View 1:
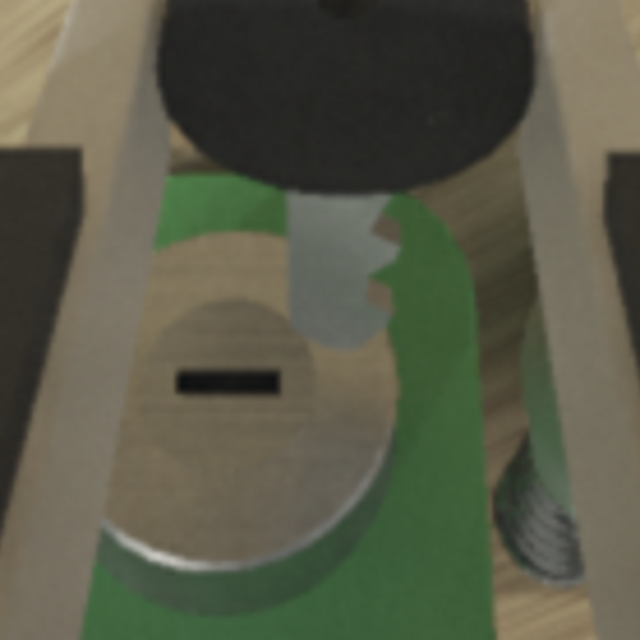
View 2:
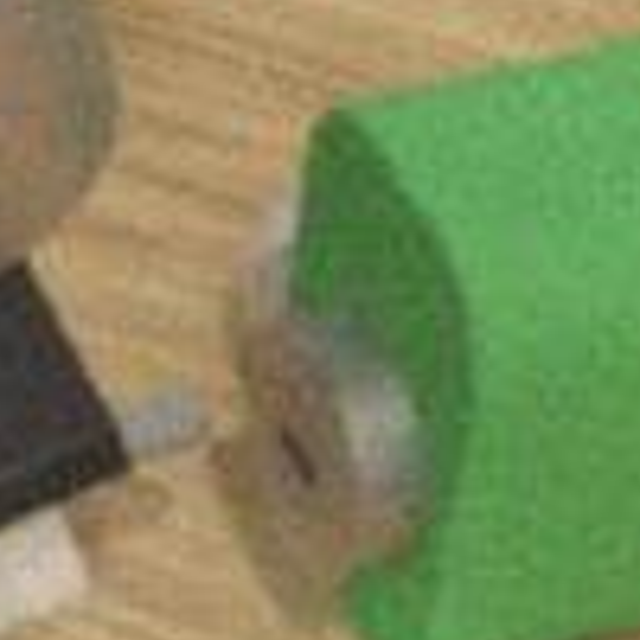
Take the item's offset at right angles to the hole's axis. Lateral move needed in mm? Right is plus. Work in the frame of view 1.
-9.3 mm
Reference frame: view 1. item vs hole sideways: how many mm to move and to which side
9.3 mm, left
